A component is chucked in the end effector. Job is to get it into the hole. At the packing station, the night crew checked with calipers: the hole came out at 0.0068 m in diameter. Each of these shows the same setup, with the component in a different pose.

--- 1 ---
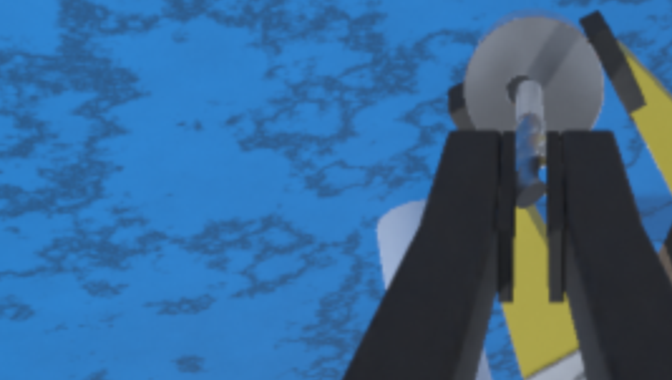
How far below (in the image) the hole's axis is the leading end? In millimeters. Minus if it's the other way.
0

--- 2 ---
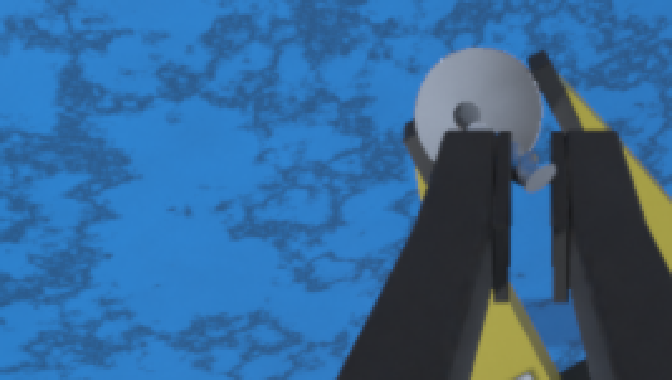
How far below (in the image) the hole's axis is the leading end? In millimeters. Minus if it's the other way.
3

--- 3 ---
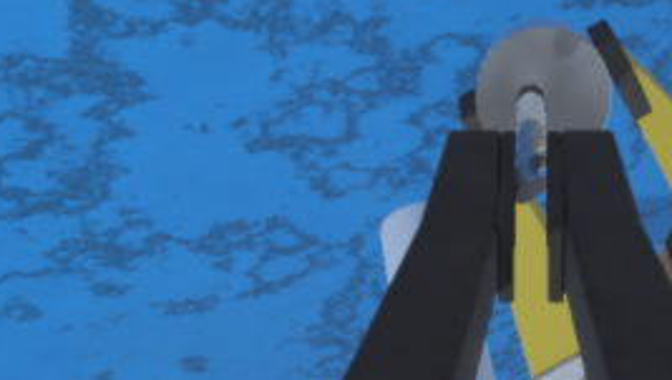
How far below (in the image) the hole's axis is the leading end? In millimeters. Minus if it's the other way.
0

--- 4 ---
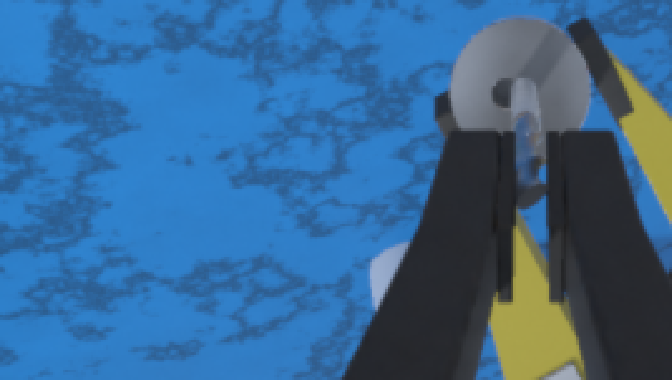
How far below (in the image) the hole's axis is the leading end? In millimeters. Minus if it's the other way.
-1

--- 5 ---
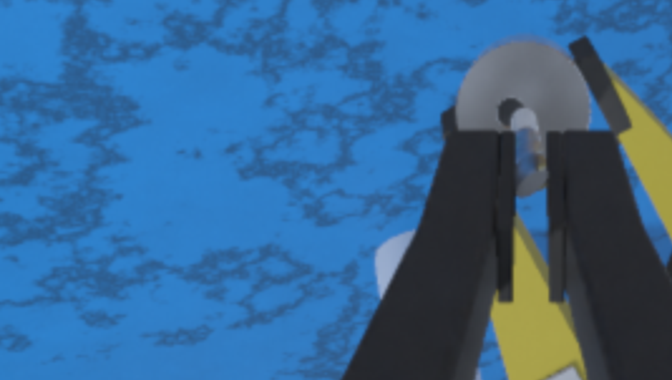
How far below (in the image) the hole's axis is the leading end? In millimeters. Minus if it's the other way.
0
